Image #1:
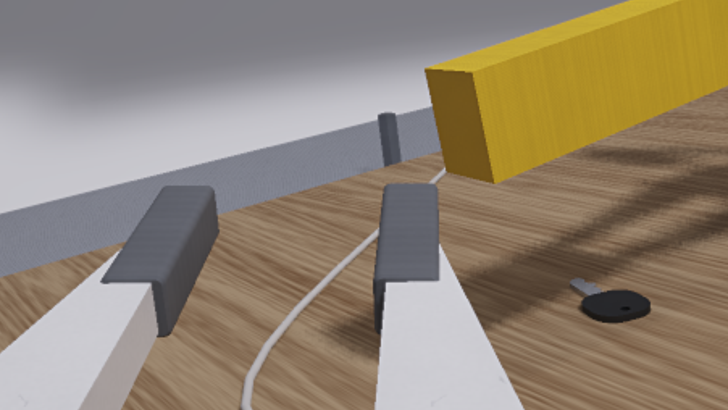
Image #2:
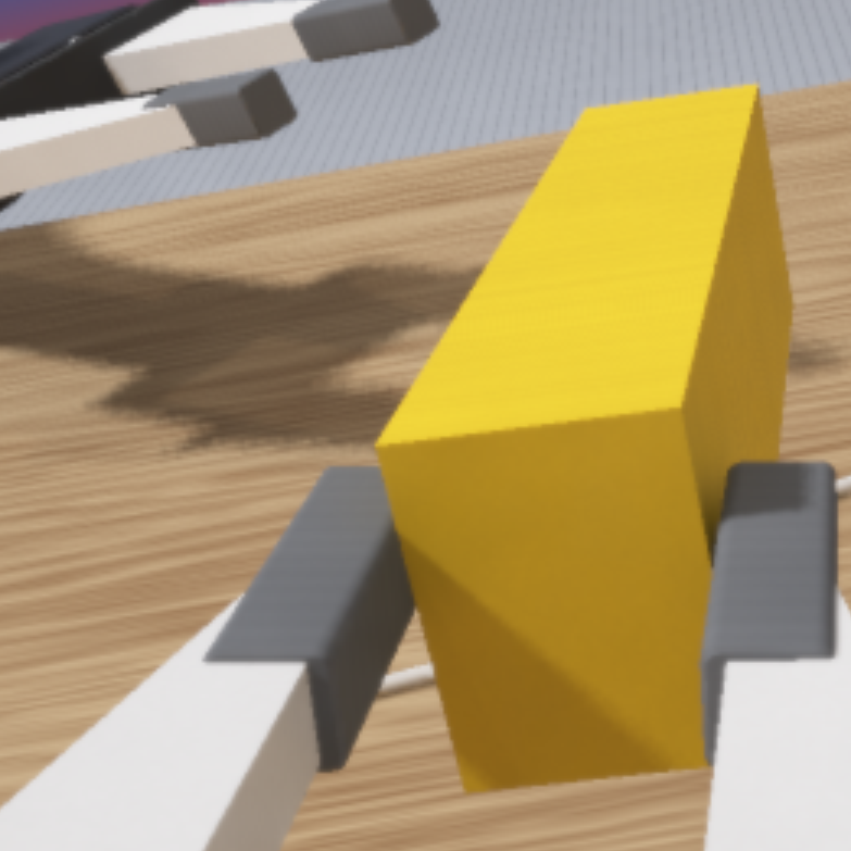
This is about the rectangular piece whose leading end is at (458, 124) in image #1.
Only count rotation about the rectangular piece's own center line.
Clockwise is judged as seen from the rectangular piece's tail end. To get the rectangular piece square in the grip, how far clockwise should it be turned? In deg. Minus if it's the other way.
7
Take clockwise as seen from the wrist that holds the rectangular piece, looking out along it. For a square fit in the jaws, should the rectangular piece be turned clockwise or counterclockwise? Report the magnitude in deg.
Clockwise, 7 deg
